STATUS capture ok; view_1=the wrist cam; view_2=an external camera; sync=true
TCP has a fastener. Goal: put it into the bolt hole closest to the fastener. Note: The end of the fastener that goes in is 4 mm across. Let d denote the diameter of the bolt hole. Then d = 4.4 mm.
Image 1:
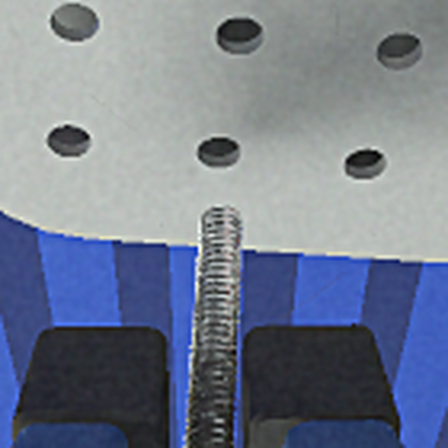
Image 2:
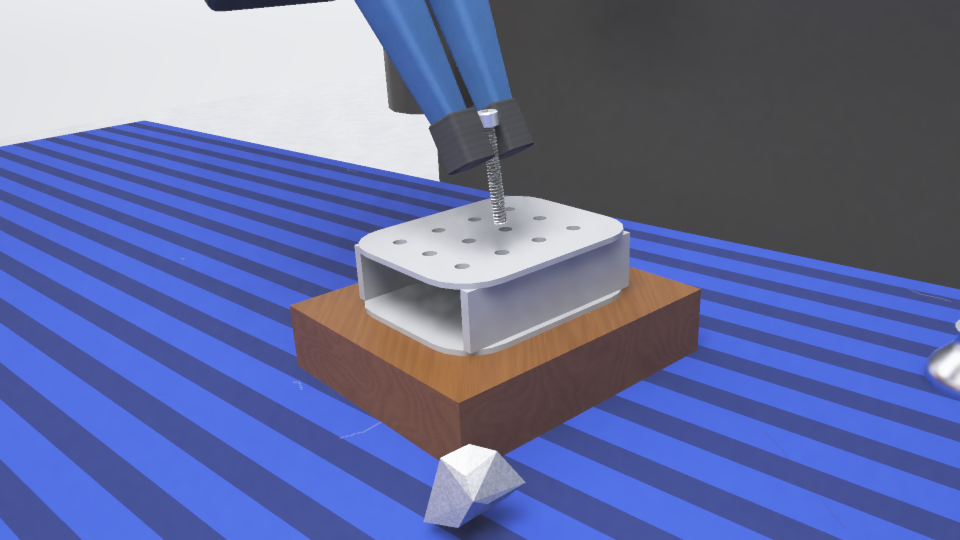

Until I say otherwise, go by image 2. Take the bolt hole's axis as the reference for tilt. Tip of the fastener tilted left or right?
Right

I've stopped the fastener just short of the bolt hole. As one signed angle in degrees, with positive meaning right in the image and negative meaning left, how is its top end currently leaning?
-5°
